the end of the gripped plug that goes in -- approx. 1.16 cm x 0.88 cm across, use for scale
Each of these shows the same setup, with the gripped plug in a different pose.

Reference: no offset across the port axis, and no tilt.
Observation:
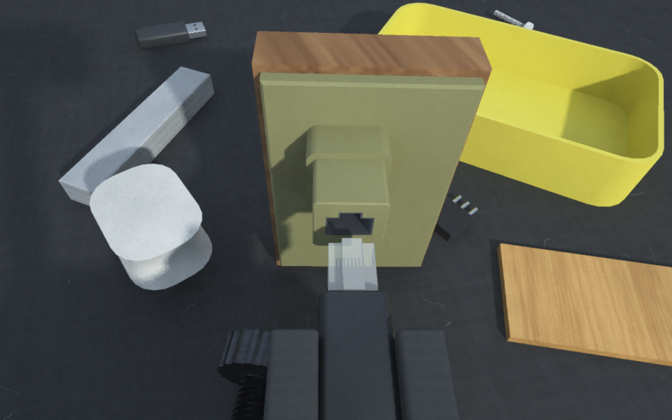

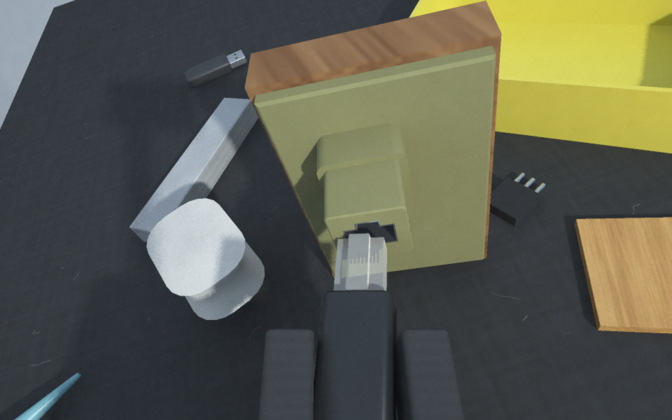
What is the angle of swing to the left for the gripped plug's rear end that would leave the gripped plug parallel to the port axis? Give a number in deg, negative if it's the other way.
-5.9
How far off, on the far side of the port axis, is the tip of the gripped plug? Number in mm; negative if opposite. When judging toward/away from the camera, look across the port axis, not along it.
+1.4
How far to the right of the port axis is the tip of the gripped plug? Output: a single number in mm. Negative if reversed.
-2.2

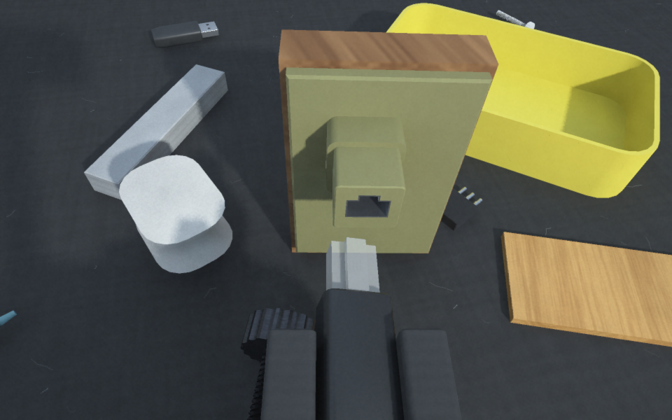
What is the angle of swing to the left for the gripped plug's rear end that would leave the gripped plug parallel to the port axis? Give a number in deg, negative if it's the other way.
0.0
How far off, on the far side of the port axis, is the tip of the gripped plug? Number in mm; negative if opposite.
-5.8
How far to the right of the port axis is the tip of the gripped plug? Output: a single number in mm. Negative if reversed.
-5.4

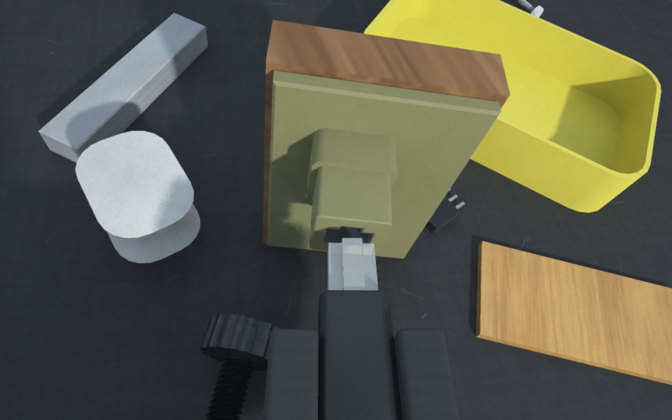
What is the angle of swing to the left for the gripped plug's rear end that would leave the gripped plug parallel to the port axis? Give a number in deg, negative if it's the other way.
+3.1
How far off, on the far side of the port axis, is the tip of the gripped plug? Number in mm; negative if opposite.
-3.1
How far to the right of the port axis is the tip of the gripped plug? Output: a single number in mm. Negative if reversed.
+0.6

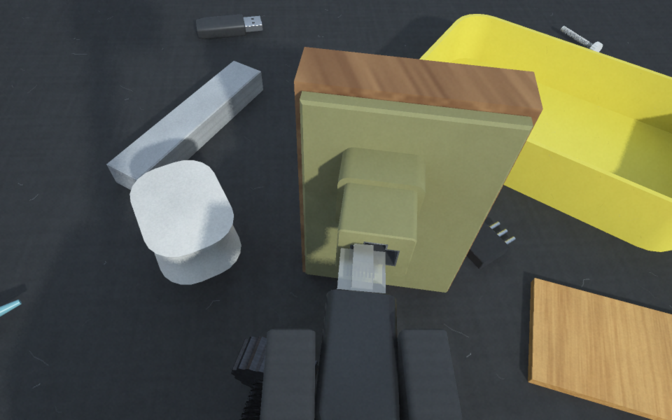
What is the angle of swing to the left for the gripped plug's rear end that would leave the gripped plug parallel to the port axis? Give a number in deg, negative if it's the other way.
+3.0
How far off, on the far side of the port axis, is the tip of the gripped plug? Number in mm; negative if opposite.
-0.1
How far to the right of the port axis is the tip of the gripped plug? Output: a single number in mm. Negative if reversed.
-3.0

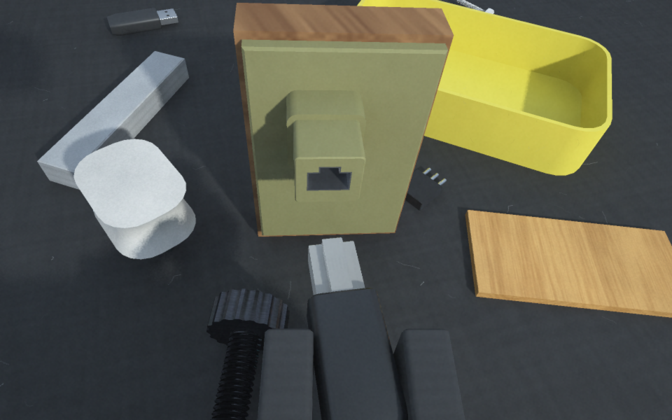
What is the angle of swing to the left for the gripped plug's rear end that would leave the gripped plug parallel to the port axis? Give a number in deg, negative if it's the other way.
+5.4
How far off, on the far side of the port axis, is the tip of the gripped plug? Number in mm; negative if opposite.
-0.7
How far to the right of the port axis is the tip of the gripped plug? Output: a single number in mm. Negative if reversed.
-1.3

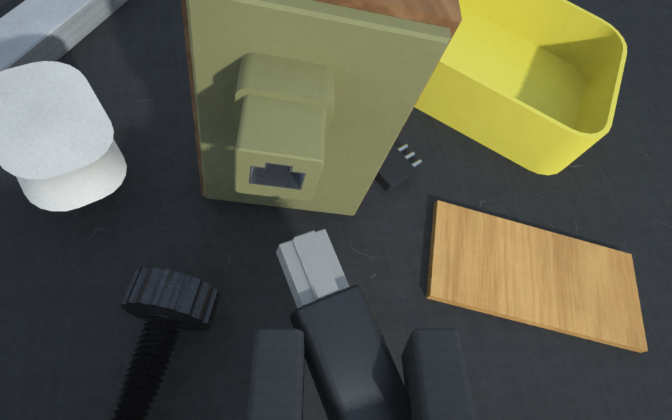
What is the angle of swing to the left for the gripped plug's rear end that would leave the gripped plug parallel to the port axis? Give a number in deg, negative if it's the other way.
+25.4
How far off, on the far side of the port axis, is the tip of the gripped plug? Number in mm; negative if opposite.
+4.9
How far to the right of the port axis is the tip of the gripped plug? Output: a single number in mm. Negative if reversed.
+6.7
